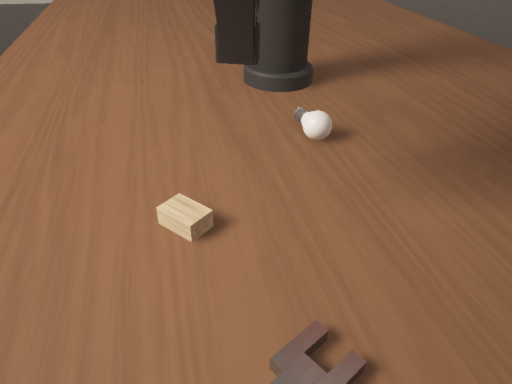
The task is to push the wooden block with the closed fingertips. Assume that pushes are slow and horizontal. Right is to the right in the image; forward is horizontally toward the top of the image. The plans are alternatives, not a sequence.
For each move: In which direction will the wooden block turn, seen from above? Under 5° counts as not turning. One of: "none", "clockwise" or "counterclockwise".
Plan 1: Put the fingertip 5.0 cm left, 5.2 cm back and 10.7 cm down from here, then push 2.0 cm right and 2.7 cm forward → counterclockwise
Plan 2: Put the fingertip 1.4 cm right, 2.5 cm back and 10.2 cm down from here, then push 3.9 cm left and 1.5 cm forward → counterclockwise
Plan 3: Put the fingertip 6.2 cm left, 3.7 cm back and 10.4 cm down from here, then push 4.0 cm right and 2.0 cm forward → counterclockwise
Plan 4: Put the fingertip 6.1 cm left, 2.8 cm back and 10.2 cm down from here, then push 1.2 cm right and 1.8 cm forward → clockwise
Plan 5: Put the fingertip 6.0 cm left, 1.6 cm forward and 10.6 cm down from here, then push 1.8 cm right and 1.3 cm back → clockwise
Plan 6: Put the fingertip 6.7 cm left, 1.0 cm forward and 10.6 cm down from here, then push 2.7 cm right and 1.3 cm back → clockwise
